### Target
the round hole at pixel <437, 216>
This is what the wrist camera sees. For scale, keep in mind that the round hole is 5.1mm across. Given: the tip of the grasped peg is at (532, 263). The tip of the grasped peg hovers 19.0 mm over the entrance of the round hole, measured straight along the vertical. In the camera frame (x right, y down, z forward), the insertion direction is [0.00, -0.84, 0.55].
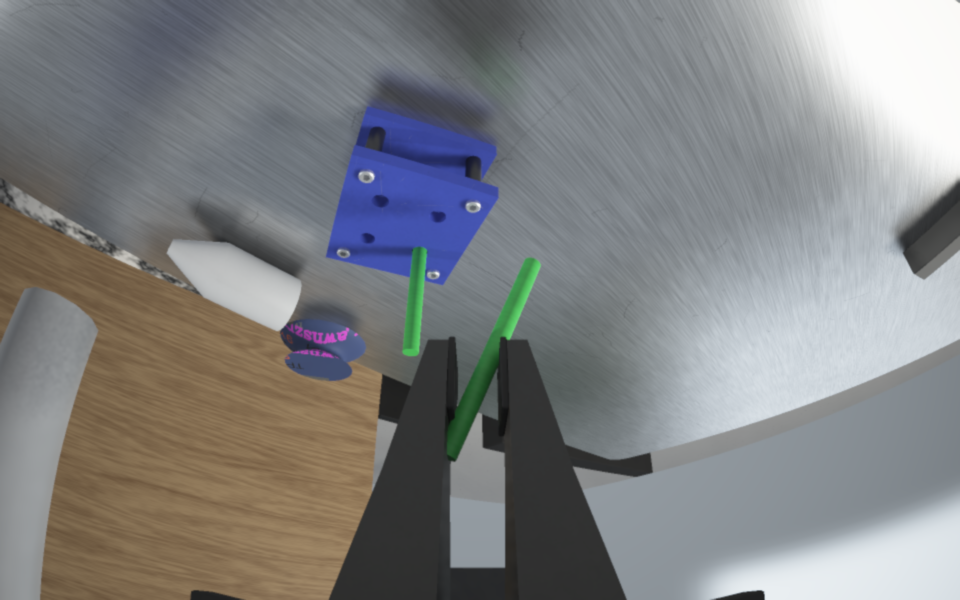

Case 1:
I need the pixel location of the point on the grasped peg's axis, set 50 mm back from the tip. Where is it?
(456, 433)
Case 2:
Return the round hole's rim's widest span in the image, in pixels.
17 px
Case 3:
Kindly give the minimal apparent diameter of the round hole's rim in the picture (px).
12 px
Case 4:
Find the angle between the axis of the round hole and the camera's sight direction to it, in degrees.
46°
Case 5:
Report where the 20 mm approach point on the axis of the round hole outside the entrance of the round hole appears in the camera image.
(433, 270)
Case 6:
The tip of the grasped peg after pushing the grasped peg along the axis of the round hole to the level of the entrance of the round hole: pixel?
(527, 212)
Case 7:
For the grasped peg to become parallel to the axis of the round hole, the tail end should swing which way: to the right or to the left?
Right
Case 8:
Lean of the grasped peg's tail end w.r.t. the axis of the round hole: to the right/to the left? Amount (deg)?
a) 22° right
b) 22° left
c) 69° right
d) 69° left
b
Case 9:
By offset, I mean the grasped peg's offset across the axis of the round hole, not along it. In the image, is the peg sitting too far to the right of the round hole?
Yes
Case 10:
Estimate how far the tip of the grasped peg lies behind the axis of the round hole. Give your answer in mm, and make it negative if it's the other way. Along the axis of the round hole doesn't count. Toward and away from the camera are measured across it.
-1.6
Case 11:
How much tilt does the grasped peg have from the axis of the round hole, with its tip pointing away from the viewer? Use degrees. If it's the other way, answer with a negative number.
3
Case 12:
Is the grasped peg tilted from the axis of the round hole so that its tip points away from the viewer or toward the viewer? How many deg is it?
Away, 3°
